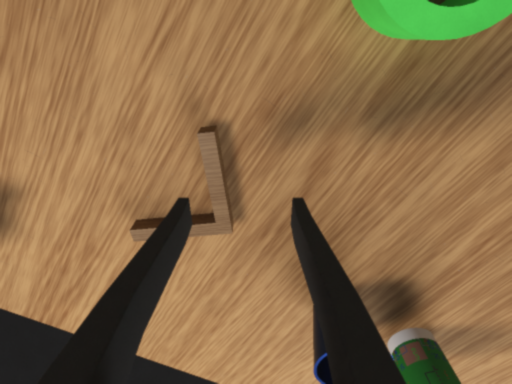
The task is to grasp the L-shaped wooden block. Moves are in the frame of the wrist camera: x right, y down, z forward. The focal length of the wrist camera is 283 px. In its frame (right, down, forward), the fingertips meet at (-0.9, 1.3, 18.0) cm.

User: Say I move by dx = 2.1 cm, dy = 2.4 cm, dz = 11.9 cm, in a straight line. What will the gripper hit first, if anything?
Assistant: The L-shaped wooden block

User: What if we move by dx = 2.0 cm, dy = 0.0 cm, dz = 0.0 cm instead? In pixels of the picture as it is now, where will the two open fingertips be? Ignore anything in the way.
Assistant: (222, 211) and (322, 211)

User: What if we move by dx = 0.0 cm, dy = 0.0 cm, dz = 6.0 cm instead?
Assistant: (207, 206) and (282, 206)

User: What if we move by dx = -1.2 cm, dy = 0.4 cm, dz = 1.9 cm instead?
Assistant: (180, 214) and (271, 214)

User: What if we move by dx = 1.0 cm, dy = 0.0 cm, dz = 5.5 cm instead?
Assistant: (217, 207) and (294, 207)
